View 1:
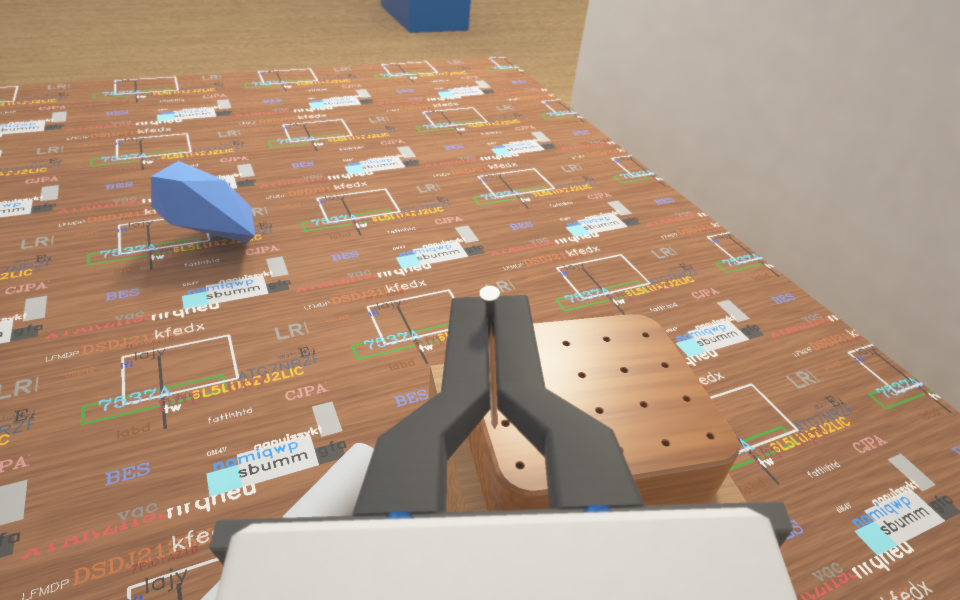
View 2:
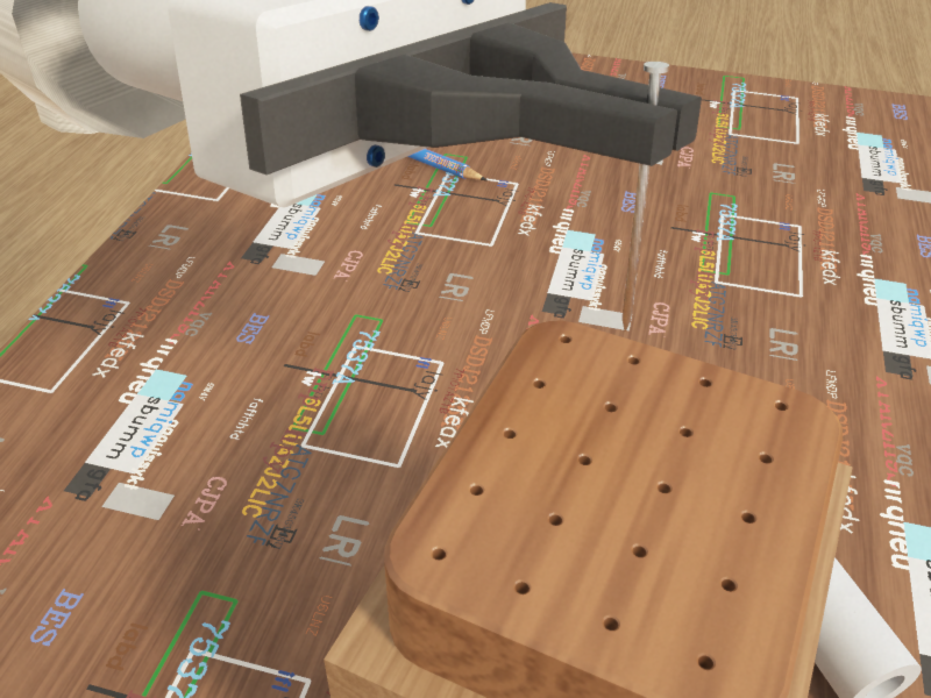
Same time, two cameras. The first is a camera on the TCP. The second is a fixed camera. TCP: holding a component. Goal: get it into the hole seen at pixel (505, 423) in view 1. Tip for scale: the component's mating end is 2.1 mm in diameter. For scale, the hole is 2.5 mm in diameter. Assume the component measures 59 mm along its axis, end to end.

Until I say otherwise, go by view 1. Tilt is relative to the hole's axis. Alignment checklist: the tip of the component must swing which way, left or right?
left
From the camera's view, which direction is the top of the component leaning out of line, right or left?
Left
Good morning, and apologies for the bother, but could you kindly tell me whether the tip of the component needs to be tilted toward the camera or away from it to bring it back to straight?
Toward
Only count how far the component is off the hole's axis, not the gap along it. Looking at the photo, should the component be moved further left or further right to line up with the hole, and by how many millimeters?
Further right, 3.0 mm
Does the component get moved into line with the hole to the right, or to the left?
right
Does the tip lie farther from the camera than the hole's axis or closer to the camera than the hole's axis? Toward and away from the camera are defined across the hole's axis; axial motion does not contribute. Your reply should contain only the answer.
closer
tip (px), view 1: (494, 428)
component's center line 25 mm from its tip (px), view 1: (492, 379)
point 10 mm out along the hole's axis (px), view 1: (509, 402)
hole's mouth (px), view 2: (633, 359)
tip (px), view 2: (625, 331)
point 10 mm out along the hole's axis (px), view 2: (640, 325)
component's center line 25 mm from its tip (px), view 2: (637, 229)
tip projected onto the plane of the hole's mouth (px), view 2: (623, 341)
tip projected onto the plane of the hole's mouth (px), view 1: (493, 435)
